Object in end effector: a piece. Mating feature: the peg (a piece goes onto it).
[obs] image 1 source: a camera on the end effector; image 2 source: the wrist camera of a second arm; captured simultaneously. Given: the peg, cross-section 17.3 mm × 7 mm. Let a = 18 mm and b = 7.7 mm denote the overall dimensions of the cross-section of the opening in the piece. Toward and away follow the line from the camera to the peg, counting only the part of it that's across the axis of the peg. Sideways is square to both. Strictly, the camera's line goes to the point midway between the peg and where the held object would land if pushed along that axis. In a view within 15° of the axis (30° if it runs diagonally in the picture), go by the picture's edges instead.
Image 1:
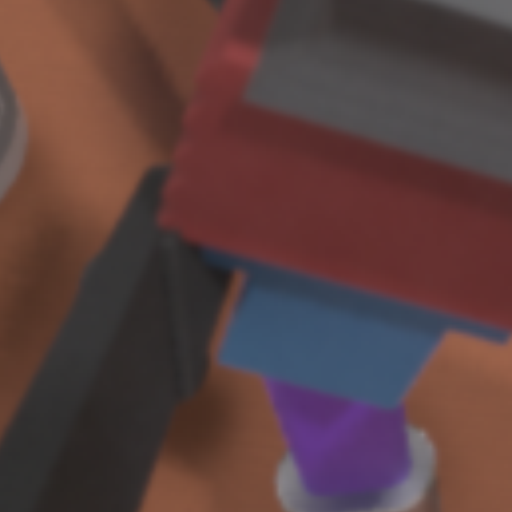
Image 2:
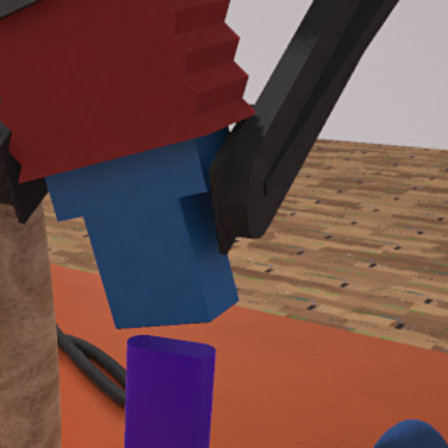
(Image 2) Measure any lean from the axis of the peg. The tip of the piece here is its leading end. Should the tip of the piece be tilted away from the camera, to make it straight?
Yes
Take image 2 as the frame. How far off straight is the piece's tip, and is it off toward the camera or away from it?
5.4°, toward the camera
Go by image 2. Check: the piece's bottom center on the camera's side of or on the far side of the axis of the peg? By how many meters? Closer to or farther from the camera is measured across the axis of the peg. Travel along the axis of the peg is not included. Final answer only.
0.0034 m to the far side
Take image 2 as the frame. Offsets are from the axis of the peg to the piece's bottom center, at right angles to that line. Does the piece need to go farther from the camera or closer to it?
Closer to the camera, by 3.4 mm.
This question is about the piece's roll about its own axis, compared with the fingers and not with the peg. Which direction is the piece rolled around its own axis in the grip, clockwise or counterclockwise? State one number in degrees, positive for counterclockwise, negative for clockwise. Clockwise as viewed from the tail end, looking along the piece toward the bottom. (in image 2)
-7.6
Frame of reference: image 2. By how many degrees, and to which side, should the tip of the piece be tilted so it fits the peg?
17.1° to the left
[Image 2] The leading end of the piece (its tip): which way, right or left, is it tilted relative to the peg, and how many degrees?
Right, 17.1°
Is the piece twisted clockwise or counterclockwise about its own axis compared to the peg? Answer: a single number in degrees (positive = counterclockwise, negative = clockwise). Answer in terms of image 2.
-15.0
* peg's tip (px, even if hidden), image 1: [321, 330]
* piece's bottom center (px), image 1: [319, 341]
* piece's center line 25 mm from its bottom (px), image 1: [368, 246]
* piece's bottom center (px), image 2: [176, 315]
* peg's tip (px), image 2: [170, 345]
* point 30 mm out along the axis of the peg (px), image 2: [178, 191]
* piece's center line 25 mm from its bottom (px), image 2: [142, 191]
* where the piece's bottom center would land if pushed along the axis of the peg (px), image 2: [174, 339]
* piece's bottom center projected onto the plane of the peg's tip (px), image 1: [323, 357]
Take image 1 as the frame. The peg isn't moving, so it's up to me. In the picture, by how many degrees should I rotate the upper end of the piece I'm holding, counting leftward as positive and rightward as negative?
17.4°
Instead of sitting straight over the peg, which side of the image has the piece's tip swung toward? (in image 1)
Left
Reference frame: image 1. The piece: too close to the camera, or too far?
Too close
